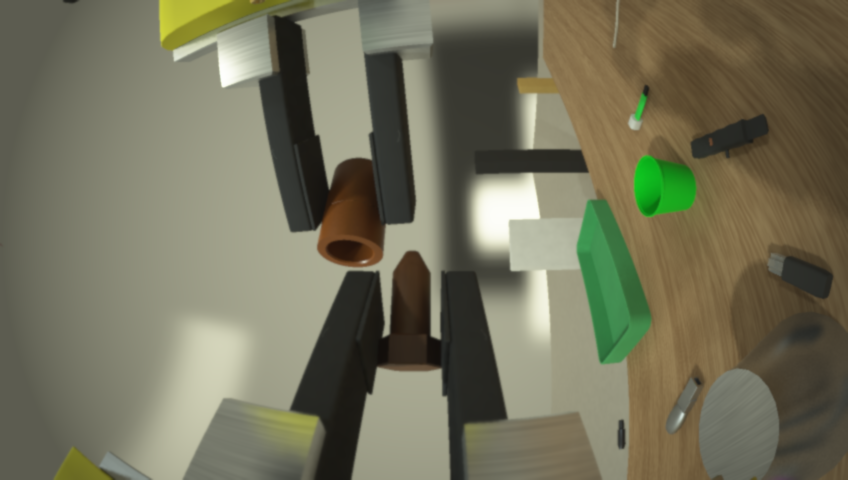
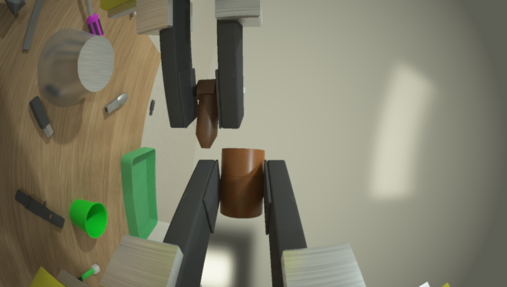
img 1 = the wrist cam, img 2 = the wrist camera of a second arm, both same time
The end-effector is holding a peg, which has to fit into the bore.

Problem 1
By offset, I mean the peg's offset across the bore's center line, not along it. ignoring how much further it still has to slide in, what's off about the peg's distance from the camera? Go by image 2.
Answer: it's too far
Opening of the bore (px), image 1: (349,252)
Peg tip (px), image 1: (412,253)
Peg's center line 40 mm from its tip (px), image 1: (409,367)
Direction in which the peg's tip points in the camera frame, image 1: [0.01, -0.86, 0.51]
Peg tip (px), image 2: (205,148)
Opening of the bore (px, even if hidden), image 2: (243,149)
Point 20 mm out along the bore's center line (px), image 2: (244,115)
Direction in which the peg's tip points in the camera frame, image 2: [-0.04, 0.99, -0.10]
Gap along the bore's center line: 0.2 mm
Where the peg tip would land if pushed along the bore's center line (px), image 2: (205,148)
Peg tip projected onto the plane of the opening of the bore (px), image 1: (412,253)
